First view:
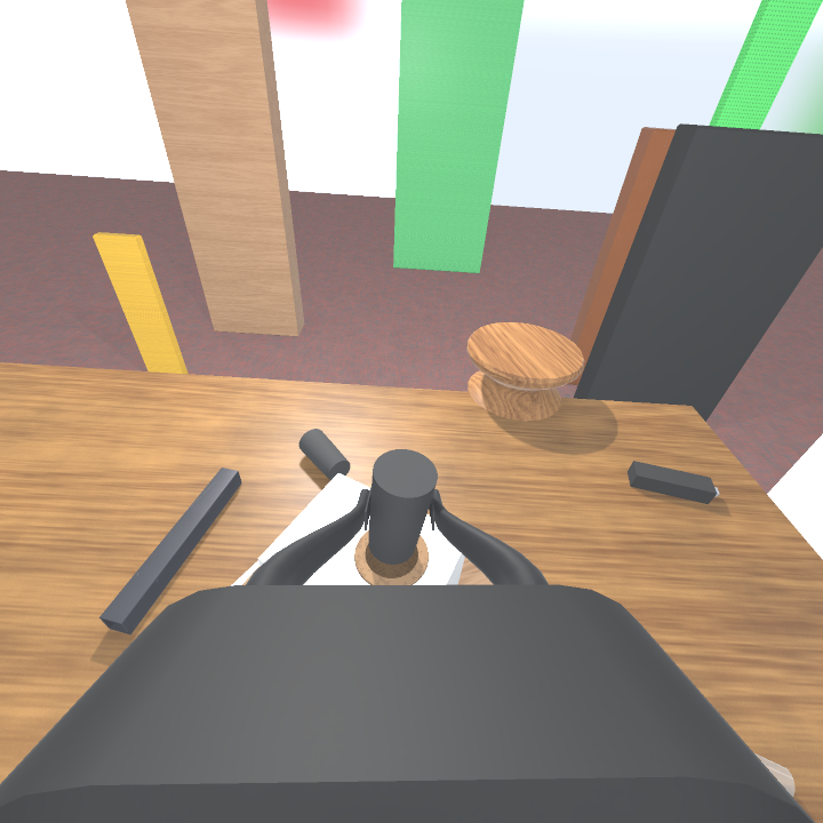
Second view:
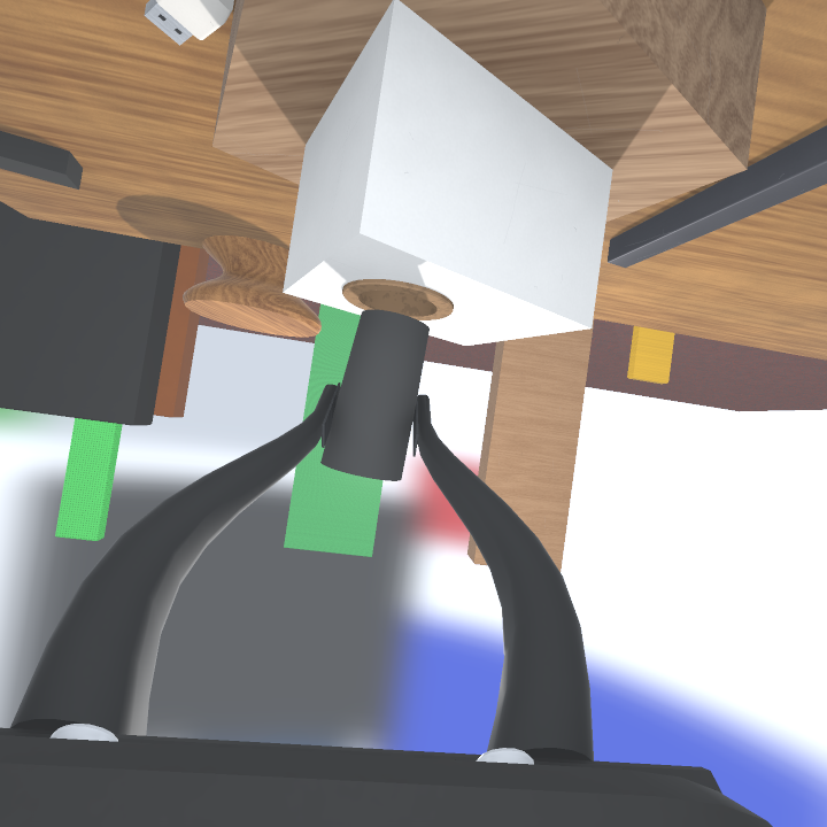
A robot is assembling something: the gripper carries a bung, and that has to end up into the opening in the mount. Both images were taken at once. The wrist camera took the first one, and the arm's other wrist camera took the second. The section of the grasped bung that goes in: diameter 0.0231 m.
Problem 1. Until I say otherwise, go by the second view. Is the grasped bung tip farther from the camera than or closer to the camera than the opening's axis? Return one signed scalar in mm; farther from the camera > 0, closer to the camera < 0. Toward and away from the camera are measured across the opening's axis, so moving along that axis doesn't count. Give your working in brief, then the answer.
The second view: tip at (395, 322), opening at (397, 304)
The first view: tip at (392, 542), opening at (391, 553)
Let g be the gap along the axis, d the offset away from the second view's camera, and s the offset to the right in the second view
s ≈ 0.1 mm
In the second view it looks 5.1 mm out along the axis: 0.96 g + 0.28 d = 5.1
In the first view it looks 4.4 mm out along the axis: 0.53 g + 0.85 d - 0.01 s = 4.4
Solving: g = 4.6 mm, d = 2.3 mm
Answer: 2.3

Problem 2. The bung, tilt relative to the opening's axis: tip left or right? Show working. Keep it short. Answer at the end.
Tip at (395, 322)
30 mm back along its center line: (373, 418)
If it were straight, that would be at (381, 420)
The difference has a component of 8.0 px left
At about 3.34 px/mm, that's 8.0 / 3.34 = 2.4 mm
Its back end leans asin(2.4 / 30) = 5° that way, so its tip points right
Answer: right
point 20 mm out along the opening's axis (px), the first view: (393, 526)
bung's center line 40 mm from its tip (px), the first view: (403, 482)
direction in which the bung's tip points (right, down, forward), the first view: [-0.14, 0.78, 0.61]
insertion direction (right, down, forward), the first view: [-0.06, 0.78, 0.62]
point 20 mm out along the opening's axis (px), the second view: (388, 371)
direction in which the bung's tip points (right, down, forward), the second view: [0.22, -0.97, 0.03]
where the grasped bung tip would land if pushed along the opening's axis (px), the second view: (397, 306)
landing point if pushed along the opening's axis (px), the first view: (391, 548)

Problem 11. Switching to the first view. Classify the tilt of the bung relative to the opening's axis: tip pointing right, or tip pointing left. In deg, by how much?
left, 5 degrees
